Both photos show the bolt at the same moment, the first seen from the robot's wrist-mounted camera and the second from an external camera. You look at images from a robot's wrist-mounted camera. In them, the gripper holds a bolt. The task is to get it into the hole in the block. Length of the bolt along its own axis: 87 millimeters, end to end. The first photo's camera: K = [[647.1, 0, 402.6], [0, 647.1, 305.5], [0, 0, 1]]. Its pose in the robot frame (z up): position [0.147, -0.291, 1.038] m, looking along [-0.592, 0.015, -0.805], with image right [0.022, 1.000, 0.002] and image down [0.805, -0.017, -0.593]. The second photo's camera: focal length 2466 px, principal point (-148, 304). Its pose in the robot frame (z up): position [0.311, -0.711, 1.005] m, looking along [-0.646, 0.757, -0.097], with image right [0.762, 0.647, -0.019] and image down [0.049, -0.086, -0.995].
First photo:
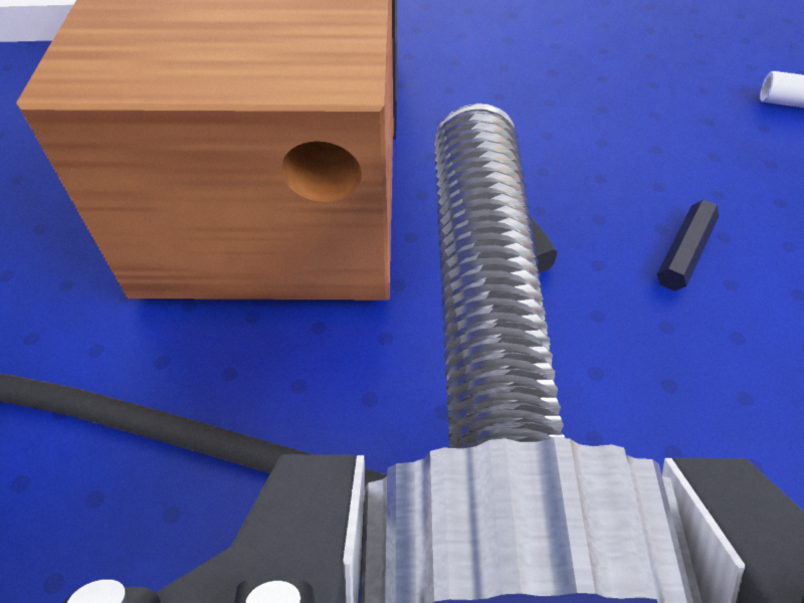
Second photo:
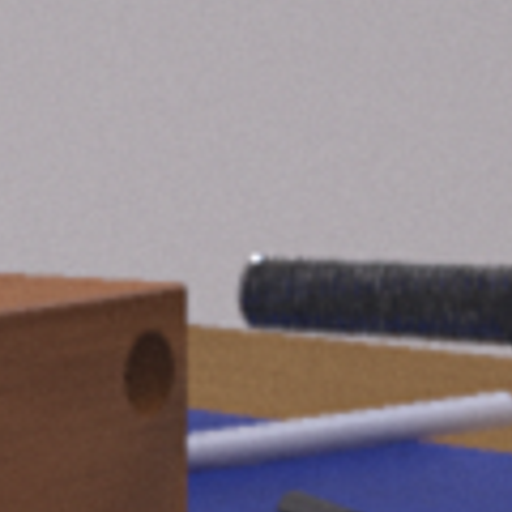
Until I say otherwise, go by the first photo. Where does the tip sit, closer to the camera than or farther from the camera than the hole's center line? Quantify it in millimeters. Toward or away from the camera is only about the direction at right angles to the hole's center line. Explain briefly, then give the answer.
The first photo: tip at (475, 136), hole at (321, 173)
The second photo: tip at (256, 291), hole at (150, 373)
Let g be the gap along the axis, d the offset away from the first photo's camera, and s the offset to the right in the first photo
s ≈ 31.0 mm
In the first photo it looks -11.1 mm out along the axis: 0.68 g + 0.73 d - 0.12 s = -11.1
In the second photo it looks -18.4 mm across the axis (down is positive): 0.99 d - 0.13 s = -18.4
Solving: g = 4.7 mm, d = -14.5 mm
Answer: Closer, 14.5 mm
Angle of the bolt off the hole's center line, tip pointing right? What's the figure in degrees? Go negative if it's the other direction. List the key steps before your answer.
Tip at (475, 136)
50 mm back along its center line: (497, 357)
If it were straight, that would be at (495, 357)
The difference has a component of 2.3 px right
At about 6.79 px/mm, that's 2.3 / 6.79 = 0.3 mm
Its back end leans asin(0.3 / 50) = 0° that way
Answer: 0
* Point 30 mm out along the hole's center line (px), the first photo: (308, 282)
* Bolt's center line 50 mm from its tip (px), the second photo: (480, 304)
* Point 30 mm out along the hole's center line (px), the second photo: (280, 384)
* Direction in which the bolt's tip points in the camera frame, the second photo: [-0.75, -0.05, 0.66]
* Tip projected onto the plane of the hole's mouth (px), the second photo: (237, 290)
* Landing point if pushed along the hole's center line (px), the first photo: (473, 121)
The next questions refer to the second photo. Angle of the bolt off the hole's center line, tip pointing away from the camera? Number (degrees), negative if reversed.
0
